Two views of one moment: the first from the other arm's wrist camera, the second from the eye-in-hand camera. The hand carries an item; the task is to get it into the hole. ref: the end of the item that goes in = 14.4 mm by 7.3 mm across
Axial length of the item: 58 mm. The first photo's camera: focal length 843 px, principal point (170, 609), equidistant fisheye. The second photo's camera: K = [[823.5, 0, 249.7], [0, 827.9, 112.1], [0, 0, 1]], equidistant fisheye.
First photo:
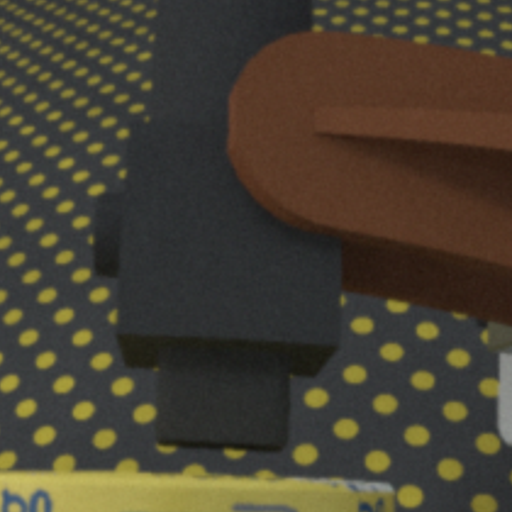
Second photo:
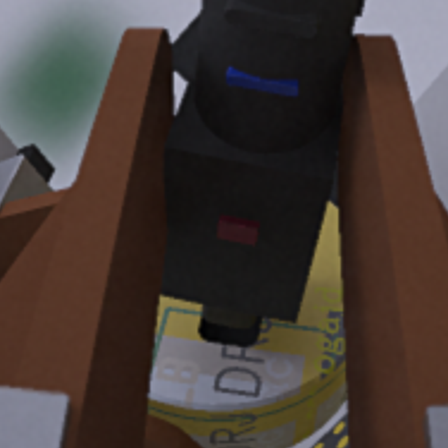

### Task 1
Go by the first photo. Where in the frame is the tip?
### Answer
(220, 446)

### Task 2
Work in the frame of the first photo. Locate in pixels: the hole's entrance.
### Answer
(219, 476)

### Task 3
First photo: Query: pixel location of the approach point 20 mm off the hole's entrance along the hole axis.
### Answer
(224, 297)

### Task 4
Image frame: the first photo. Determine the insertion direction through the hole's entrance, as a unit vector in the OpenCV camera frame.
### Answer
[-0.03, 0.98, 0.17]

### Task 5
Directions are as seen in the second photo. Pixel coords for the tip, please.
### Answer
(235, 285)

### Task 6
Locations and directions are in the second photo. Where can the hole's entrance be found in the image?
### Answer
(235, 300)

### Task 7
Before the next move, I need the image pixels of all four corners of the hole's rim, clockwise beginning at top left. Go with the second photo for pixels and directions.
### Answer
(216, 255), (273, 263), (256, 349), (194, 340)

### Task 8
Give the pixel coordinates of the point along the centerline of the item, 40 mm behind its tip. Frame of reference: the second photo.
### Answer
(272, 53)

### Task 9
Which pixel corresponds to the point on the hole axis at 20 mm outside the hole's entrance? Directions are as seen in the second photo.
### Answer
(236, 201)

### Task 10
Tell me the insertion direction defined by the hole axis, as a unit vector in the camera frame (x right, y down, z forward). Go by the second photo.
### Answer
[-0.02, 0.77, 0.63]

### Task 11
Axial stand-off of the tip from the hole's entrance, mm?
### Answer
3.3 mm

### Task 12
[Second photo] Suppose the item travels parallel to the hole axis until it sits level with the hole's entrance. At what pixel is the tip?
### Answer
(235, 300)

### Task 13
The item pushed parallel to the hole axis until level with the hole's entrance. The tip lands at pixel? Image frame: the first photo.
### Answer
(219, 476)

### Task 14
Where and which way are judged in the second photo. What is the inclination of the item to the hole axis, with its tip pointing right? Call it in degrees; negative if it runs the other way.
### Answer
-5

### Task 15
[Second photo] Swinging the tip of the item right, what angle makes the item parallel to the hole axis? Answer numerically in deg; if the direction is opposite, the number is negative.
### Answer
5

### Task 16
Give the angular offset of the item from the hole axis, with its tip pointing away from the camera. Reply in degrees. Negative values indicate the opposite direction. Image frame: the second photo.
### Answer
2

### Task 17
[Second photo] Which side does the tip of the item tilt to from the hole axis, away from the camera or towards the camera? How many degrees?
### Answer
Away, 2°

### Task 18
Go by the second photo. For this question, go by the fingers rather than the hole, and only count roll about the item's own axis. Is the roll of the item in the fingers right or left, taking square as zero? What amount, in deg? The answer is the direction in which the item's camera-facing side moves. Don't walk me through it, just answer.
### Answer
Left, 8°

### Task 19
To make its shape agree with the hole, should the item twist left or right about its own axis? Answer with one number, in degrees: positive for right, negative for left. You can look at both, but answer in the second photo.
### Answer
0
